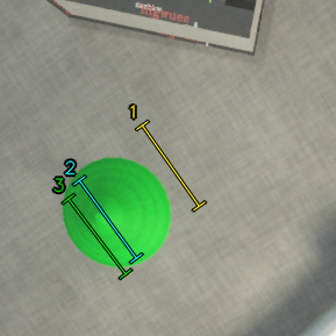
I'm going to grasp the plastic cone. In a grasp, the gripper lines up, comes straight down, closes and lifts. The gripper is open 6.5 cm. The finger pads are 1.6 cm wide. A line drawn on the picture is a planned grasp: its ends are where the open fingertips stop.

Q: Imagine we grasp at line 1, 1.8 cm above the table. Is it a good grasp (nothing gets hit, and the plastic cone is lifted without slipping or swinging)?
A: No
